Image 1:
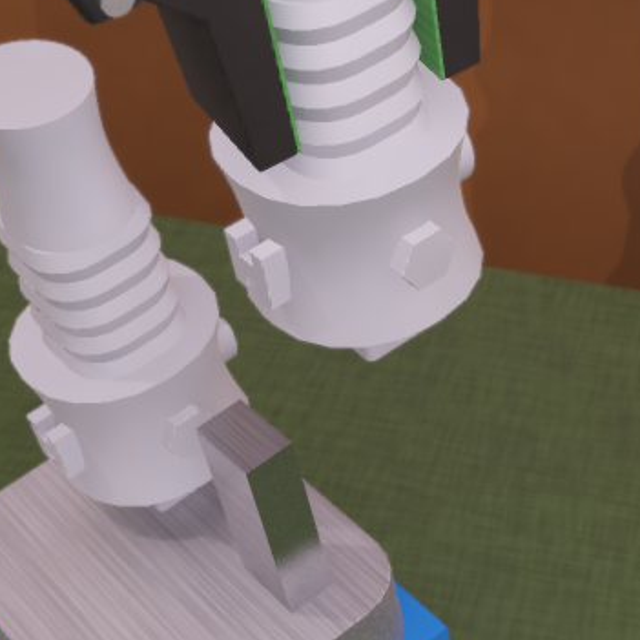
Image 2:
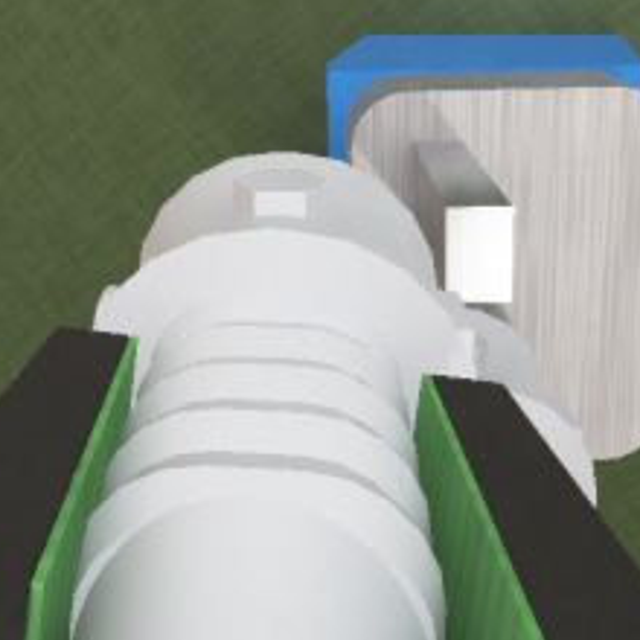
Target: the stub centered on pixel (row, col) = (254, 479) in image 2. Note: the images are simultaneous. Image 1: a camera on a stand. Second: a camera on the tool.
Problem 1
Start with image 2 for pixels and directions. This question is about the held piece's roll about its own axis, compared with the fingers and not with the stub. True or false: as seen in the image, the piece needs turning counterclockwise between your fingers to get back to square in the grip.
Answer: False

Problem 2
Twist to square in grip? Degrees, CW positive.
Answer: +7°

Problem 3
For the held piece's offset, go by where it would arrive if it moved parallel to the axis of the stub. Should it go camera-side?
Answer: No.

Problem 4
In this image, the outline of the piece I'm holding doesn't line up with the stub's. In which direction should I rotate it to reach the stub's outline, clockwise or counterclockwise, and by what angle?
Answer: Counterclockwise, 2°.

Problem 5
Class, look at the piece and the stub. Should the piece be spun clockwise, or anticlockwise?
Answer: anticlockwise

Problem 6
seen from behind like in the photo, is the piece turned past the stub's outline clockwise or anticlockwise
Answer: clockwise

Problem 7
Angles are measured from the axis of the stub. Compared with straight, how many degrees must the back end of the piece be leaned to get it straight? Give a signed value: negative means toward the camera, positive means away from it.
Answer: +2°

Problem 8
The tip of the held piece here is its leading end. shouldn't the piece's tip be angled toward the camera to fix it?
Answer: yes

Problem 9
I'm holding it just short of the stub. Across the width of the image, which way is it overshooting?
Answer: To the left.

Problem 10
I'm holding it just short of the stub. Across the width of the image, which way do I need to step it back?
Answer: To the right.
